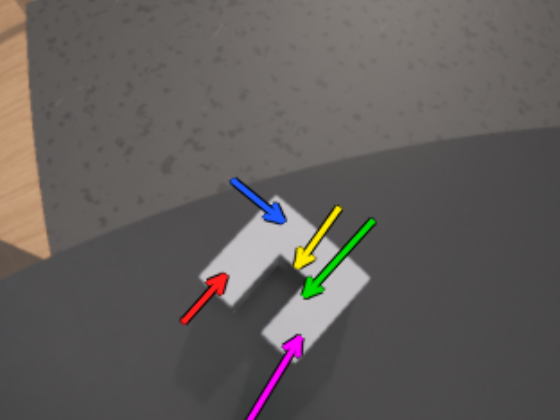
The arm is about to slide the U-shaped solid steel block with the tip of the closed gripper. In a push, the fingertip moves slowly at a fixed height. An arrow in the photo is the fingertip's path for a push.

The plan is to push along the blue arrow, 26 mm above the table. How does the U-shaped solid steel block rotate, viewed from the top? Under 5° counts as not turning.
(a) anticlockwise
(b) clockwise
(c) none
b
